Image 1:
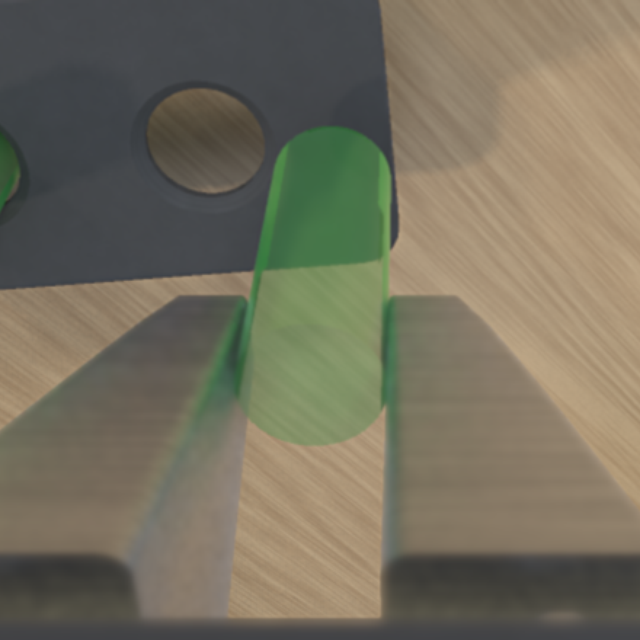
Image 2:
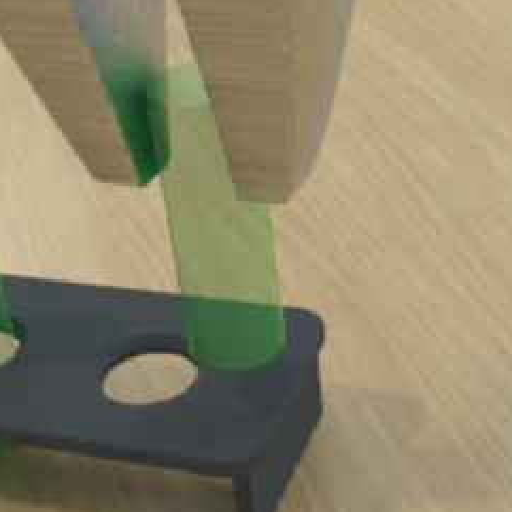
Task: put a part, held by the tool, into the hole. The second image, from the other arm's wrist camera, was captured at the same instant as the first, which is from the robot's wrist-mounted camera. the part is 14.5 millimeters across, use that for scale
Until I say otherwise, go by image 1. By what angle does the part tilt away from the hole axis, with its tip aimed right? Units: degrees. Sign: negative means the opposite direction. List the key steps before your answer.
Tip at [332, 176]
30 mm back along its center line: [318, 310]
If it were straight, that would be at [322, 310]
The difference has a component of 3.7 px left
At about 9.72 px/mm, that's 3.7 / 9.72 = 0.4 mm
Its tail end leans asin(0.4 / 30) = 1° that way, so its tip points right
Answer: 1

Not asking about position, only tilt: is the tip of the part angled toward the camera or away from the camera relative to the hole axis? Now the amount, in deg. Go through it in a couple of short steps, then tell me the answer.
Tip at [332, 176]
30 mm back along its center line: [318, 310]
If it were straight, that would be at [322, 310]
The difference has a component of 0.9 px away from the camera
At about 8.09 px/mm, that's 0.9 / 8.09 = 0.1 mm
Its tail end leans asin(0.1 / 30) = 0° that way
Answer: 0°
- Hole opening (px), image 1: [203, 149]
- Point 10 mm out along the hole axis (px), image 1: [193, 185]
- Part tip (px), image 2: [238, 346]
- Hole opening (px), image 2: [147, 367]
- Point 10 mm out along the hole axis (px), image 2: [138, 315]
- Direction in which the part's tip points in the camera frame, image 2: [0.11, 0.81, 0.57]
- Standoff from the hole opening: 7.5 mm
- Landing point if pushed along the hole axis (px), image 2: [243, 386]
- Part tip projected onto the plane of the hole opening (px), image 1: [334, 150]

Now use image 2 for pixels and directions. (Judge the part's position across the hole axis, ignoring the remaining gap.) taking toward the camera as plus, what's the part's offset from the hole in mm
+9.0 mm

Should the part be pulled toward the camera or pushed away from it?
pushed
